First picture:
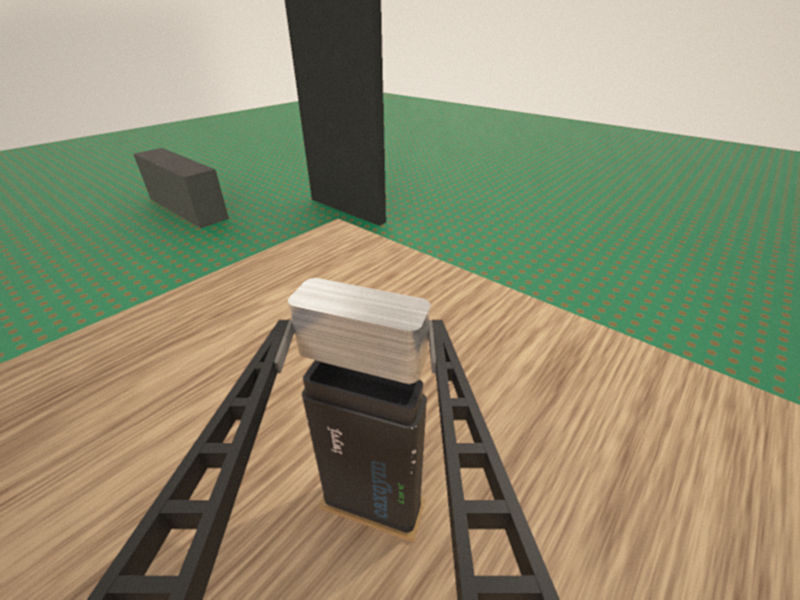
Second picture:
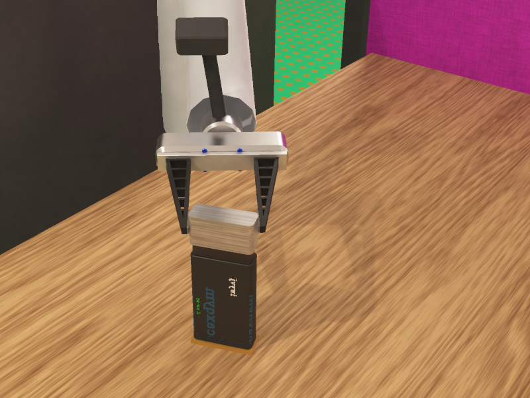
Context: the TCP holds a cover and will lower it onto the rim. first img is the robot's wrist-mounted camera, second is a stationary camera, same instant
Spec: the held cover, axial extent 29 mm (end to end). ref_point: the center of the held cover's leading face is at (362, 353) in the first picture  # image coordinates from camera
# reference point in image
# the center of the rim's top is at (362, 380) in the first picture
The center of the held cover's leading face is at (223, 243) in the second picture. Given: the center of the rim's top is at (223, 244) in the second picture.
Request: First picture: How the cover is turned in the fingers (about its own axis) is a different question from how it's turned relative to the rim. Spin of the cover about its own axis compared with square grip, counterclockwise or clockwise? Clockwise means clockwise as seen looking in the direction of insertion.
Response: Clockwise
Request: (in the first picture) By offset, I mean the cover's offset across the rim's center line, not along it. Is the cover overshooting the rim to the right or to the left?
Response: right
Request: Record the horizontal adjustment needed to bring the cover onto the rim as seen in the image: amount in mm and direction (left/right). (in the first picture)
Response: 1.0 mm left
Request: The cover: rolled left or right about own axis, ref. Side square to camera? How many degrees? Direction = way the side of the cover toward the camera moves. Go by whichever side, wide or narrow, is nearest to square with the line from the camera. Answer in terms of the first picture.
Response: Left, 26°
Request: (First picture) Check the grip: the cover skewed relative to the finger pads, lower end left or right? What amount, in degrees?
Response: 0°
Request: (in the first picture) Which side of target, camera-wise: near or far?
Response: Far.
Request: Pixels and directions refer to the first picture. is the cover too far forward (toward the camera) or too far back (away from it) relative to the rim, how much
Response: too far back, 8.7 mm
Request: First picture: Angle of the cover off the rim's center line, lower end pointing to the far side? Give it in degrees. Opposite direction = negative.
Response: 0
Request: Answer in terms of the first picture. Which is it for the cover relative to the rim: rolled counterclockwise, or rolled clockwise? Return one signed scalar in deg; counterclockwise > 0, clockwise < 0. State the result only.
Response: 0
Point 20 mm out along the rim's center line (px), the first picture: (359, 347)
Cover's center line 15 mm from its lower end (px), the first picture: (360, 328)
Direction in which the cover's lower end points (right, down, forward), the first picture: [0.00, 0.81, 0.59]
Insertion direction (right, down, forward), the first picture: [0.00, 0.81, 0.59]
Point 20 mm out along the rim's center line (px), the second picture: (223, 225)
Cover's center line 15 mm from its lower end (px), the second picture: (223, 228)
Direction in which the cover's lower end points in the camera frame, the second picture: [-0.02, 0.86, 0.52]
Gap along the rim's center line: 7.9 mm
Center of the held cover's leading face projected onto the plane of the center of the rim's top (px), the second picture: (223, 250)
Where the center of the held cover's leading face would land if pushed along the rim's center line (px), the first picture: (363, 366)
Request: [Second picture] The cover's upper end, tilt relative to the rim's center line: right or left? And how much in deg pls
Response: 0°
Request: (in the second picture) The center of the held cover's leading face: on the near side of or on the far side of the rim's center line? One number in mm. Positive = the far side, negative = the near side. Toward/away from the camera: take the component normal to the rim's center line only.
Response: -8.8
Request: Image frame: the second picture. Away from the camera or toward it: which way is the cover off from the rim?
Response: toward
